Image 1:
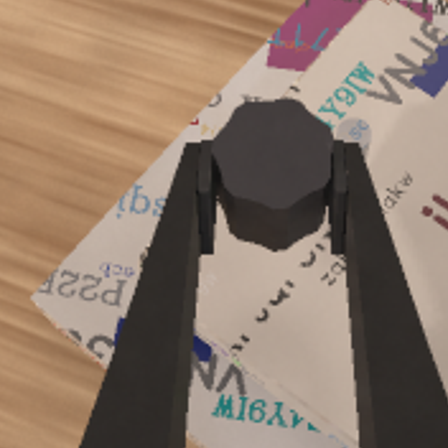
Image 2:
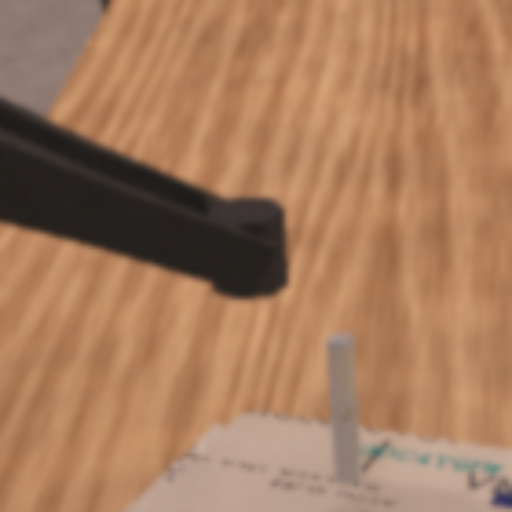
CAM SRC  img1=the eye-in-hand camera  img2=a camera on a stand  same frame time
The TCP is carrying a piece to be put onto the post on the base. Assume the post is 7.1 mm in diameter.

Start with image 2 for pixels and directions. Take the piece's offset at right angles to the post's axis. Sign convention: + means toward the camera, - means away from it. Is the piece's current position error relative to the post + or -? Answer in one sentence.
The error is -.

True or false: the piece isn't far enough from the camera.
False

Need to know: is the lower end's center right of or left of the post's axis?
left

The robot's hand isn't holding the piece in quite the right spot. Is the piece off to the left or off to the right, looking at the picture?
It's off to the left.

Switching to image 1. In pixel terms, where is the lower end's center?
(273, 199)

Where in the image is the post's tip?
(354, 133)

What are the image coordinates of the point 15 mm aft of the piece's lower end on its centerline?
(273, 165)

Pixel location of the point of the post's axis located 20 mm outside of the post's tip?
(362, 84)

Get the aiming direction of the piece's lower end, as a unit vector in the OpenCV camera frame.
[-0.01, 0.46, 0.89]

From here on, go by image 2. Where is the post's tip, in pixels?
(339, 338)

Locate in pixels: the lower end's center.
(250, 285)

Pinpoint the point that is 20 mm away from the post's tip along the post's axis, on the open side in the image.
(335, 265)

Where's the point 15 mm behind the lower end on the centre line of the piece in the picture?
(246, 231)

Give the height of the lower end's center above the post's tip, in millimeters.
11.0 mm

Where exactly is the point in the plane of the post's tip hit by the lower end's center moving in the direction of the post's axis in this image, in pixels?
(252, 325)

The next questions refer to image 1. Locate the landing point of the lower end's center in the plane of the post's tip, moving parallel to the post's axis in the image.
(273, 220)
